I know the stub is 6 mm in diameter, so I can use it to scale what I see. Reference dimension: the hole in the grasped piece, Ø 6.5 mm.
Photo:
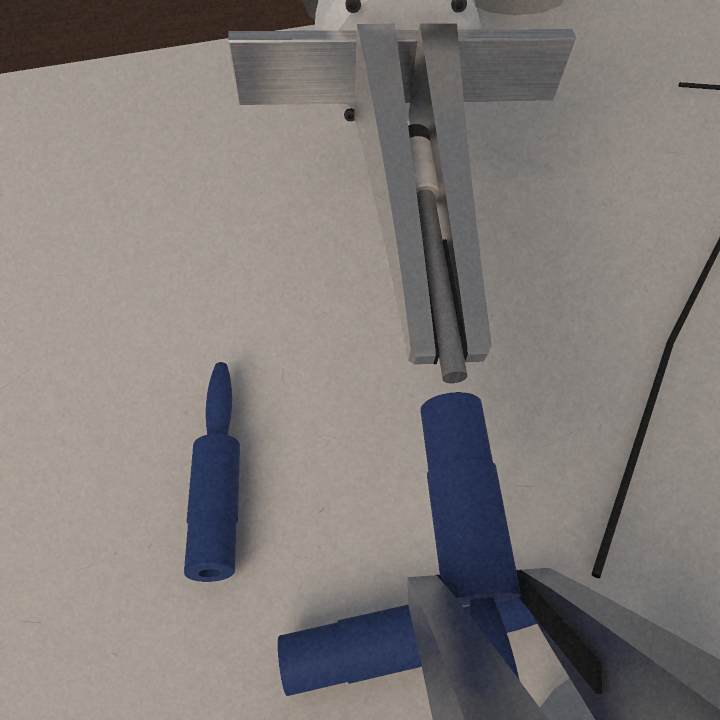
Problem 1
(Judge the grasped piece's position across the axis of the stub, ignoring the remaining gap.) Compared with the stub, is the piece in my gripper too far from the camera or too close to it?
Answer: It's too far from the camera.

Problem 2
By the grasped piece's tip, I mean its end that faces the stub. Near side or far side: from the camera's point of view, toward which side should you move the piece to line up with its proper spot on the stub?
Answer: Near side

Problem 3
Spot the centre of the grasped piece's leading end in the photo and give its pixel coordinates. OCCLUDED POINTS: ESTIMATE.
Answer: (450, 405)

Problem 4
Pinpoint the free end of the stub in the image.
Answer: (454, 377)

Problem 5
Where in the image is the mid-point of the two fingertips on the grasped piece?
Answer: (476, 582)

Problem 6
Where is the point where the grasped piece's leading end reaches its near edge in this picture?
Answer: (448, 392)

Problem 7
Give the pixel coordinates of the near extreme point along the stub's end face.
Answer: (454, 371)

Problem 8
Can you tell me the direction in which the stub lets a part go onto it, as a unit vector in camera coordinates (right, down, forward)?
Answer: [-0.07, -0.86, 0.50]

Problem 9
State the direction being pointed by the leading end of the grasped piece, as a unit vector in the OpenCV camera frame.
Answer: [-0.07, -0.86, 0.50]

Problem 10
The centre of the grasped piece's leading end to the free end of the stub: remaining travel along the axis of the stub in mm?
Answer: 6 mm

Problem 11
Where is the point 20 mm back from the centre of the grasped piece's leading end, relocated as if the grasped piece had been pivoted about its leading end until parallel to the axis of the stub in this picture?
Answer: (463, 486)

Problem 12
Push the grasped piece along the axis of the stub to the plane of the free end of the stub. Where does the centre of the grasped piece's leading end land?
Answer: (447, 384)
